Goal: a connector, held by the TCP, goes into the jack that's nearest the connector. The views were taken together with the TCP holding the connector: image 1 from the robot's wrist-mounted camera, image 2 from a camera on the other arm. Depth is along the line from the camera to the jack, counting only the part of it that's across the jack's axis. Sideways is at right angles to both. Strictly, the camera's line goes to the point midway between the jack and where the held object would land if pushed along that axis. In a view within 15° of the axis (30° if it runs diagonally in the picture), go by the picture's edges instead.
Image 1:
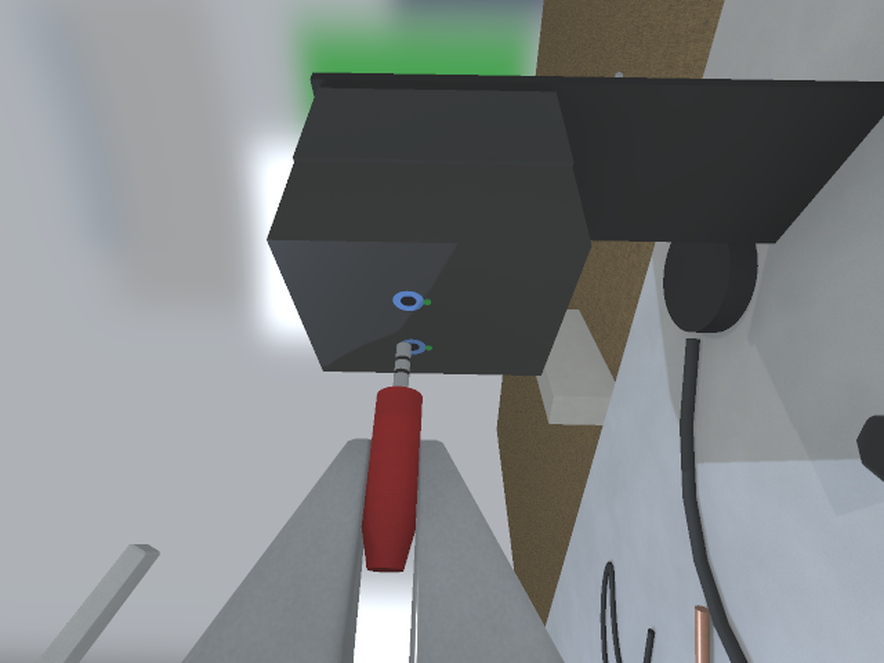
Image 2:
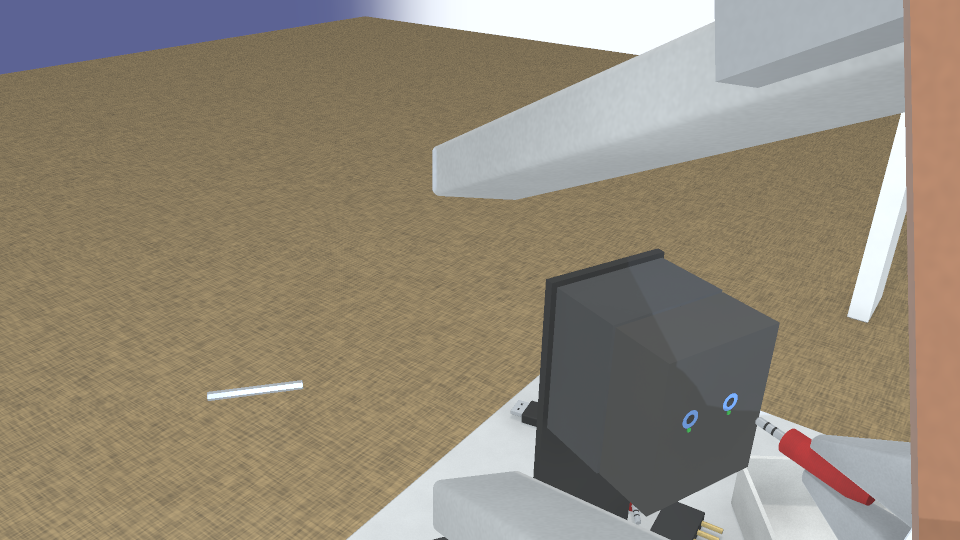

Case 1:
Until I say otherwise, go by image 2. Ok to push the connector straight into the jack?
Yes. It's lined up and straight, so guide it straight in.
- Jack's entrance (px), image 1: [408, 301]
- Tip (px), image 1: [404, 344]
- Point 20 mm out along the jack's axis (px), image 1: [403, 368]
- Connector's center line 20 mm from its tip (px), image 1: [397, 422]
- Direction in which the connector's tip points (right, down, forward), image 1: [0.02, -0.82, 0.57]
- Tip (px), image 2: [757, 420]
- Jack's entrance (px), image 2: [730, 402]
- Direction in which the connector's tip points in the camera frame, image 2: [-0.52, -0.39, 0.76]
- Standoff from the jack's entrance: 13.5 mm
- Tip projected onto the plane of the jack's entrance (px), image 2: [730, 401]
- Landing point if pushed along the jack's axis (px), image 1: [407, 300]
